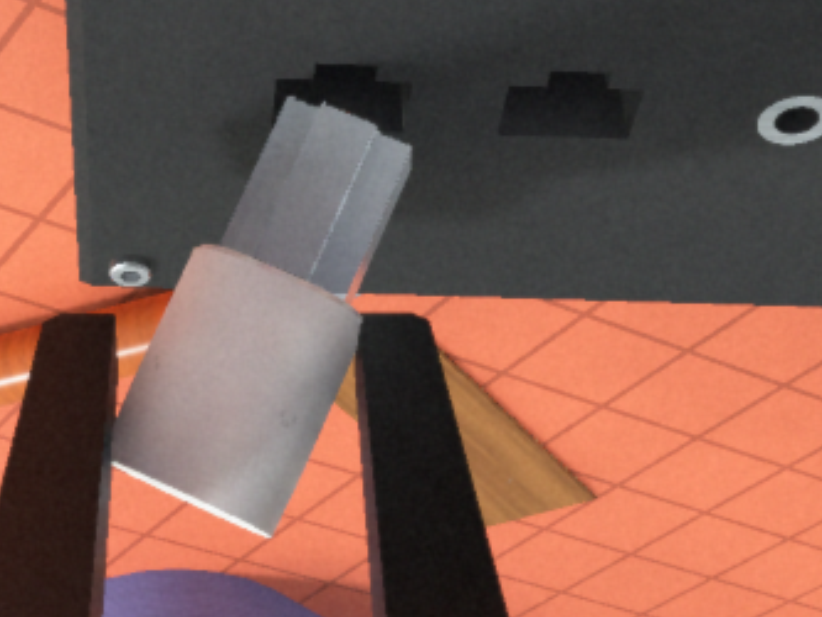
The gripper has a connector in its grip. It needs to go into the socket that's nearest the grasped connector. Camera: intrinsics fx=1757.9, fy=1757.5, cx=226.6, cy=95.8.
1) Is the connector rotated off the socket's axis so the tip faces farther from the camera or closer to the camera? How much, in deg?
closer, 21 degrees
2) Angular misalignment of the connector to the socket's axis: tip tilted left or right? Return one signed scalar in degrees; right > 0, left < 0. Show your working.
Tip at (351, 130)
30 mm back along its center line: (208, 446)
If it were straight, that would be at (364, 436)
The difference has a component of 161.6 px left
At about 12.44 px/mm, that's 161.6 / 12.44 = 13.0 mm
Its rear end leans asin(13.0 / 30) = 26° that way, so its tip points right
So: 26
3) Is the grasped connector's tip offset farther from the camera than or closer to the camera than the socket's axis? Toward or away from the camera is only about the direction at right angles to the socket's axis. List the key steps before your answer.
Tip at (351, 130), socket at (340, 105)
Gap along the axis ≈ 3.5 mm
Pushed straight in, it lands at (350, 99)
Its miss has a component of 5.9 px closer to the camera
Scale that way ≈ 7.04 px/mm
Offset = 5.9 / 7.04 = 0.8 mm
So: closer
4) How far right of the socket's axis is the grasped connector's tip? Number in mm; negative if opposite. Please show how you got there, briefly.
Tip at (351, 130), socket at (340, 105)
Gap along the axis ≈ 3.5 mm
Pushed straight in, it lands at (350, 99)
Its miss has a component of 9.6 px right
Scale that way ≈ 11.22 px/mm
Offset = 9.6 / 11.22 = 0.9 mm
So: 0.9
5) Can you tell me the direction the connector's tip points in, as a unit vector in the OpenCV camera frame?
[0.41, -0.88, 0.25]
